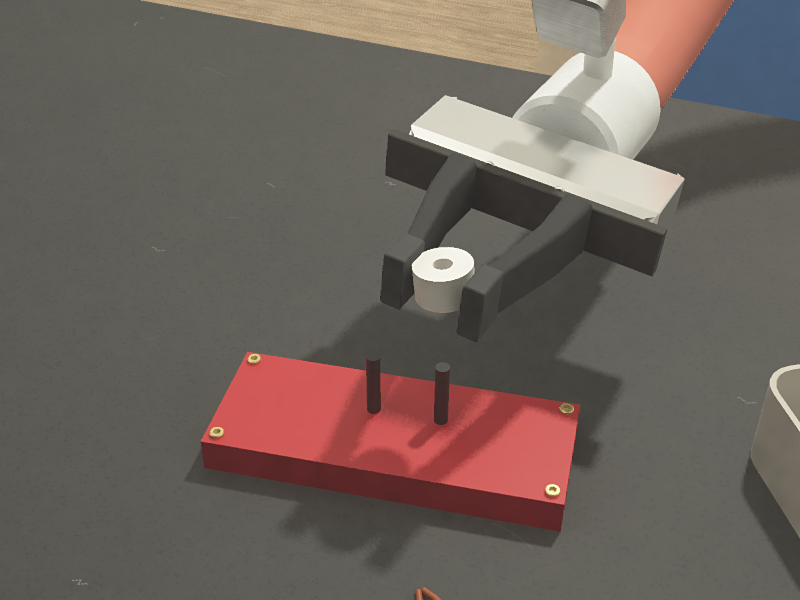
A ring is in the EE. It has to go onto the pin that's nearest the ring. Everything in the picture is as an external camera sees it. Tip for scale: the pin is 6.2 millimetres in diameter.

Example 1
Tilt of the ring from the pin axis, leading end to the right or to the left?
right
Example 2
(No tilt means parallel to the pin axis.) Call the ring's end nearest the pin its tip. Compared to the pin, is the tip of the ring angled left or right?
Right.
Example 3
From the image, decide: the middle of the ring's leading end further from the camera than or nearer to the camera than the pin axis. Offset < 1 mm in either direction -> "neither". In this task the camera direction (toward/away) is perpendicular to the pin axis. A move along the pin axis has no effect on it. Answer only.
further
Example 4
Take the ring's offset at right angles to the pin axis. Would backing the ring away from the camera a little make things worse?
Yes
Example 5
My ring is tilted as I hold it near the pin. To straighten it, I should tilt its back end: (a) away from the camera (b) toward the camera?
b
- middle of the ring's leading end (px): (445, 295)
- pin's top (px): (442, 367)
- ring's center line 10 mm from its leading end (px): (443, 274)
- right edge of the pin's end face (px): (450, 367)
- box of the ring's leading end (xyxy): [415, 278, 476, 313]
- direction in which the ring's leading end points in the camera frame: [0.10, 0.82, 0.57]
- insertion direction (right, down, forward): [0.00, 0.79, 0.61]
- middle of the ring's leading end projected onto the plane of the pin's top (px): (443, 363)
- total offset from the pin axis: 2.4 mm
